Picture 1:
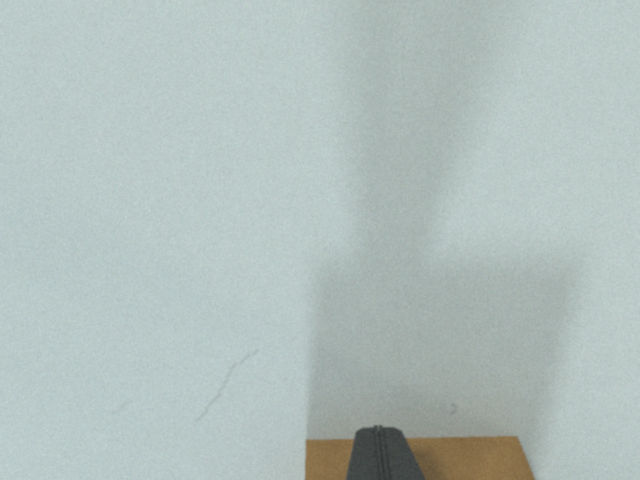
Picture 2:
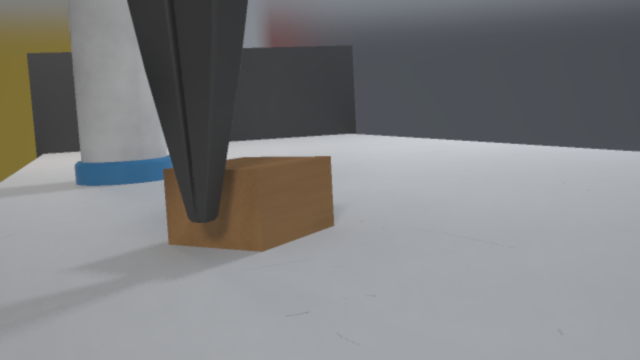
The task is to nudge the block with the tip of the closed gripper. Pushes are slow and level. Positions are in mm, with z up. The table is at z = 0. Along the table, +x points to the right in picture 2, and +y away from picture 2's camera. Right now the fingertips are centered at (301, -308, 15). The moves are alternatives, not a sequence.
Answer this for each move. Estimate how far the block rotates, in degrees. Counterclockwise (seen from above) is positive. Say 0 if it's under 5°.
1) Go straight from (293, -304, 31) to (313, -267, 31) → 0
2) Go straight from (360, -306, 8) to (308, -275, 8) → -32
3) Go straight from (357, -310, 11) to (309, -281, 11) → -31
